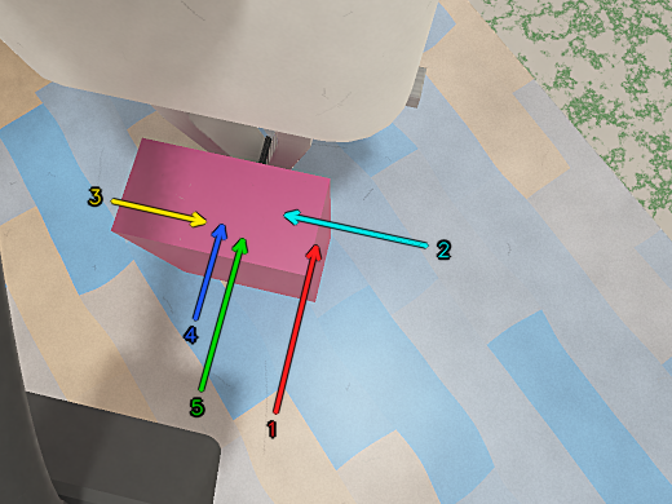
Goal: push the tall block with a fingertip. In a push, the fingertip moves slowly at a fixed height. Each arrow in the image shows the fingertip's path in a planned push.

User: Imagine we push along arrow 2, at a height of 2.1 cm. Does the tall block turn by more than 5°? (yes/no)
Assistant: yes
